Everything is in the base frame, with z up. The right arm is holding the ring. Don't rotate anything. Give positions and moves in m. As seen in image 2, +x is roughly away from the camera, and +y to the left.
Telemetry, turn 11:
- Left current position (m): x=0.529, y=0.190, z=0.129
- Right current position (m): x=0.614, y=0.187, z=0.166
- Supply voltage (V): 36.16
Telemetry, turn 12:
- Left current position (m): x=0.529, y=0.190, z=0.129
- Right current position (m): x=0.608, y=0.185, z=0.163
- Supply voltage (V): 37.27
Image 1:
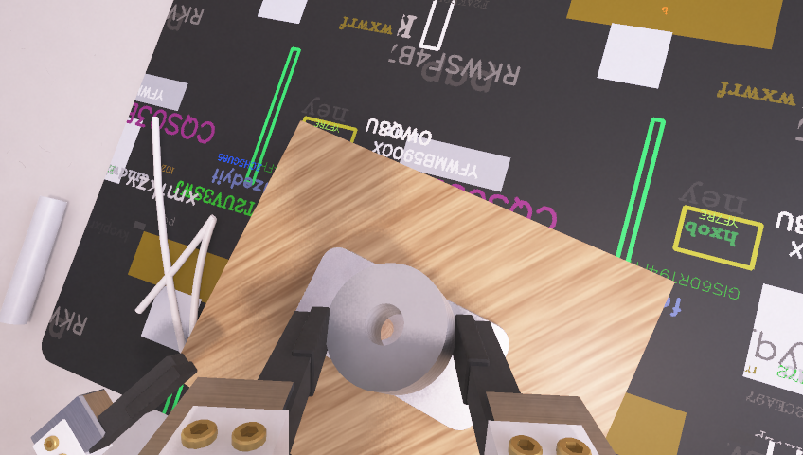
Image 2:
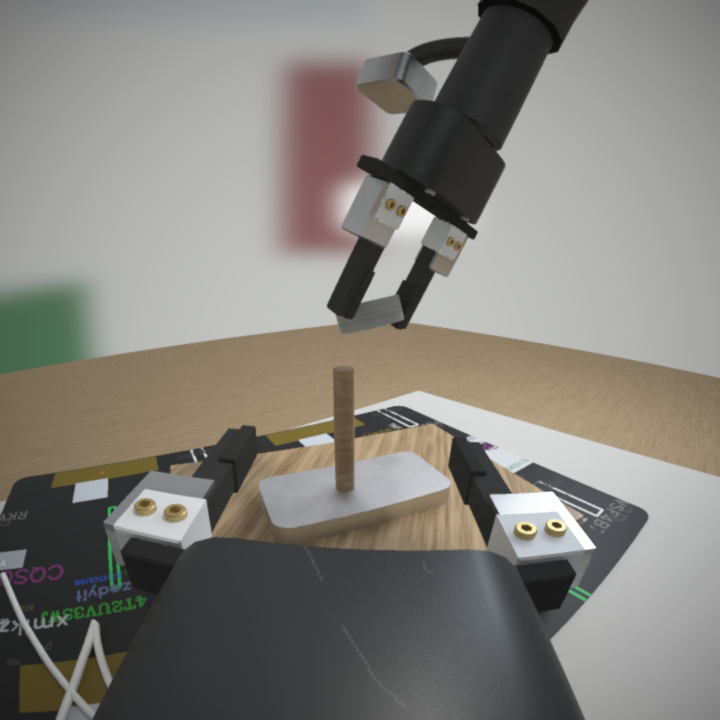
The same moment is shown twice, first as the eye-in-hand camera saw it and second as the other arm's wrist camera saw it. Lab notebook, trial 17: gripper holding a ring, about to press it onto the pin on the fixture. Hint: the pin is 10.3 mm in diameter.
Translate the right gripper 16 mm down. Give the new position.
x=0.608, y=0.185, z=0.147

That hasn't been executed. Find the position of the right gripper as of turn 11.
x=0.614, y=0.187, z=0.166
